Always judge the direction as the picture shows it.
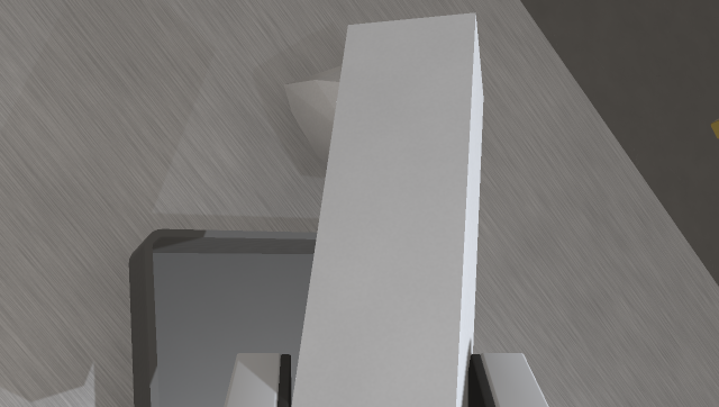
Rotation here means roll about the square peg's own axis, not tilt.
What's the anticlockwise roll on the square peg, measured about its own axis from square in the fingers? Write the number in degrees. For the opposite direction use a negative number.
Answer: 15.1
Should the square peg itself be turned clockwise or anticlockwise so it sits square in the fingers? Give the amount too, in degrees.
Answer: Clockwise, 15.1 degrees
